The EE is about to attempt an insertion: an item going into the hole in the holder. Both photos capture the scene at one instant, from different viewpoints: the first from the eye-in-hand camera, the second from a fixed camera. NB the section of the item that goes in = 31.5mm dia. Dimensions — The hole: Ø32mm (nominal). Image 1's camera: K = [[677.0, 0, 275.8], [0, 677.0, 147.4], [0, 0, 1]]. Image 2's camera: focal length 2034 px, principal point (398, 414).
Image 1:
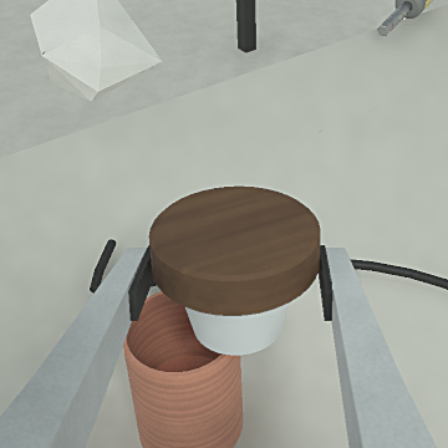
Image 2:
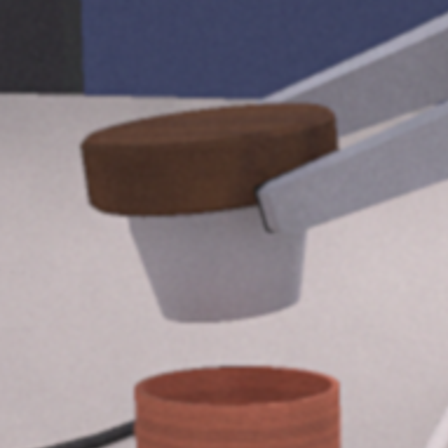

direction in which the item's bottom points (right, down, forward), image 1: [0.00, 0.90, 0.44]
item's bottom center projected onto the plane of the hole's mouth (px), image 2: (232, 363)

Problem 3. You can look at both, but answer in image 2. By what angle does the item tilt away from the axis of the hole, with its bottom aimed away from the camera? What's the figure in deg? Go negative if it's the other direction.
3
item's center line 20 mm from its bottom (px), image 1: (236, 264)
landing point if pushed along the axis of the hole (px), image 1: (239, 349)
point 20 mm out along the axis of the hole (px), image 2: (235, 266)
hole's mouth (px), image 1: (180, 328)

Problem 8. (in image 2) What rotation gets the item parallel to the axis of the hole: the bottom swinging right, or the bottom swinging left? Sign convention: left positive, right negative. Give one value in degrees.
6

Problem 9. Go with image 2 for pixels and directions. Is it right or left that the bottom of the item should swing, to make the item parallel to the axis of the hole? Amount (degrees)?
left, 6°
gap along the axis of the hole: 10 mm

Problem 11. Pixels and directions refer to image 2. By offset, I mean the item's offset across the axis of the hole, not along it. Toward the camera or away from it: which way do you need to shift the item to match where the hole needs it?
Toward
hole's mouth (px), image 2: (237, 385)
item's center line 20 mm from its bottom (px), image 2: (216, 193)
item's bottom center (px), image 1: (238, 324)
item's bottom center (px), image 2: (231, 305)
